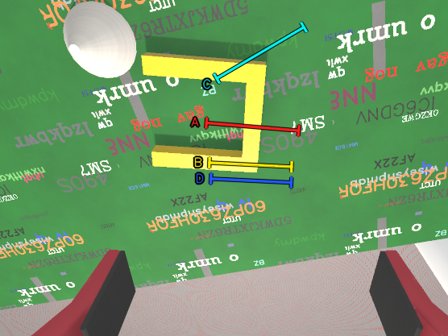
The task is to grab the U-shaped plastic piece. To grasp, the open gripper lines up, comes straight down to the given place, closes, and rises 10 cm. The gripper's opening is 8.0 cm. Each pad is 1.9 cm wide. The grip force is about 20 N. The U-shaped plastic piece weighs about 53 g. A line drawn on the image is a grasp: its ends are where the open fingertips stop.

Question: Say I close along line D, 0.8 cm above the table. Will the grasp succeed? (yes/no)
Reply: no
